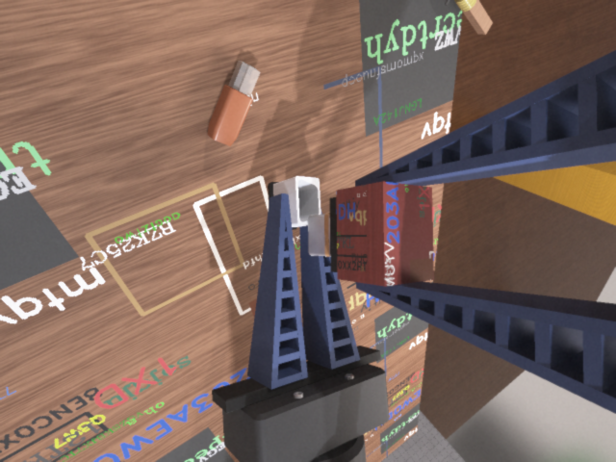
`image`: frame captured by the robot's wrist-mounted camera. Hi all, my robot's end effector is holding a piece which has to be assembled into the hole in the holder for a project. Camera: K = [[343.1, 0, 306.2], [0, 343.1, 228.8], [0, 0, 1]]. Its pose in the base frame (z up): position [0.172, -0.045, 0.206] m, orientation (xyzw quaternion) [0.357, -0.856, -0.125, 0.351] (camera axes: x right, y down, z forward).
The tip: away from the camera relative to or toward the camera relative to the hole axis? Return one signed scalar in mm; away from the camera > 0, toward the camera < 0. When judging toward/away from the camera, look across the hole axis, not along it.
1.5
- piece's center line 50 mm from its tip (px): (384, 234)
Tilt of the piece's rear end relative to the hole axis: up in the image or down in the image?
down
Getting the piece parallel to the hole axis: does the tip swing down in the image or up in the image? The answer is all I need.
down
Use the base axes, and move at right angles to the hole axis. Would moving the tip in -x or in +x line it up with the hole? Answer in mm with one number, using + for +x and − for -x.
12.9
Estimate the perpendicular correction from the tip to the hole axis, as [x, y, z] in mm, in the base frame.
[12.9, -10.7, -9.8]
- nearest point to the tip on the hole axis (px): (309, 200)
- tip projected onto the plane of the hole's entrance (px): (315, 235)
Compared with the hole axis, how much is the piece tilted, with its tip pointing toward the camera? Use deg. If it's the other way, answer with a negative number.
-1
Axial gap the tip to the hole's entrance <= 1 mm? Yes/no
yes
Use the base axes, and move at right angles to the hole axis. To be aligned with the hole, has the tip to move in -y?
yes
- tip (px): (316, 235)
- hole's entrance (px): (308, 200)
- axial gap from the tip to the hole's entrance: 0.5 mm
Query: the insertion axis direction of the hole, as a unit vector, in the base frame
[-0.30, 0.42, -0.86]
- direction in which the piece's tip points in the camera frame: [-0.57, 0.02, 0.82]
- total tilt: 2°
